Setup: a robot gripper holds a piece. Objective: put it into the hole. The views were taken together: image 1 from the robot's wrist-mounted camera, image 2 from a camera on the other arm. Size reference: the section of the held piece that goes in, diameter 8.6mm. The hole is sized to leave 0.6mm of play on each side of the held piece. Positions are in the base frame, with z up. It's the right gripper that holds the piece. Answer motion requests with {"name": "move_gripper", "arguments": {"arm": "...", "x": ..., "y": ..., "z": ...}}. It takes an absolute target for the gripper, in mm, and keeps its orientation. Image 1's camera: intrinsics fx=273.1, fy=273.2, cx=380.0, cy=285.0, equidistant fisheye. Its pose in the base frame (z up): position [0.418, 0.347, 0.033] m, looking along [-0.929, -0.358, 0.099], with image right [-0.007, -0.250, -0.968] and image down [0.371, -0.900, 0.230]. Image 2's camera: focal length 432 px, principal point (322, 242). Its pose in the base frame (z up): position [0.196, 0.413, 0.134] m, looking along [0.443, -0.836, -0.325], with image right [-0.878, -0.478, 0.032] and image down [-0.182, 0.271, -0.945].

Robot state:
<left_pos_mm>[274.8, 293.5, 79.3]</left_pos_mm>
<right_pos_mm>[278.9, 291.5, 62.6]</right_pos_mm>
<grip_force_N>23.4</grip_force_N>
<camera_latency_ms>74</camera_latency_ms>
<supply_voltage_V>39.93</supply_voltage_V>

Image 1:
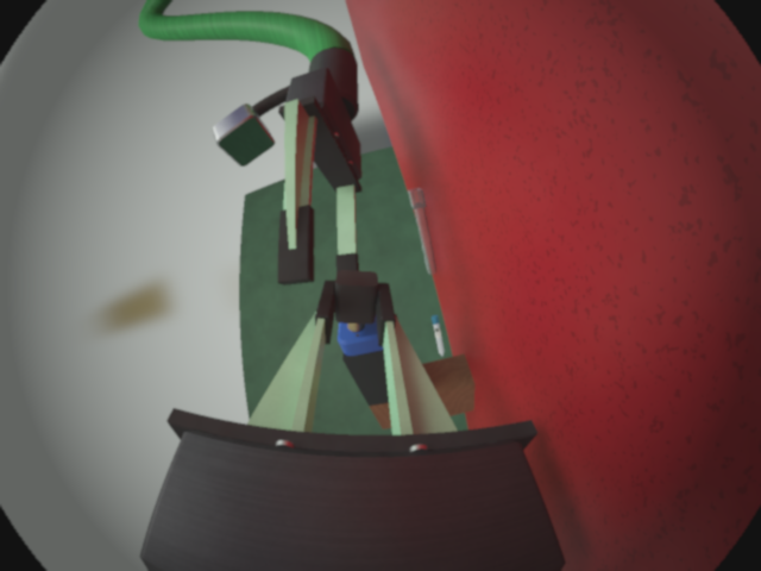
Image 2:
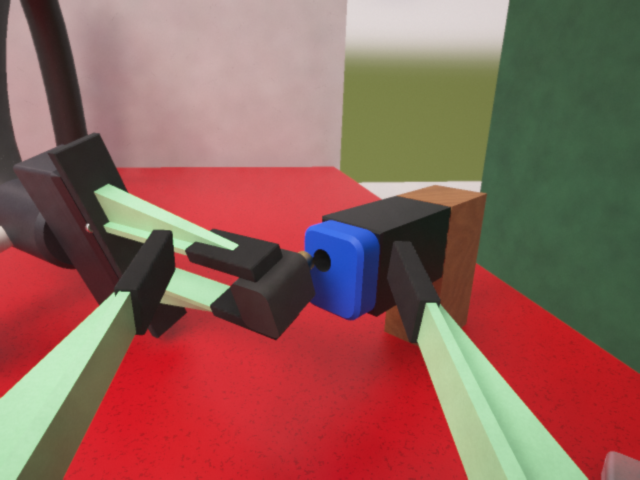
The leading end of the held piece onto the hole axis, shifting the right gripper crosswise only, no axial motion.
{"name": "move_gripper", "arguments": {"arm": "right", "x": 274.2, "y": 292.6, "z": 62.3}}

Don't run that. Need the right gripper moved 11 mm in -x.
{"name": "move_gripper", "arguments": {"arm": "right", "x": 267.9, "y": 291.5, "z": 62.6}}
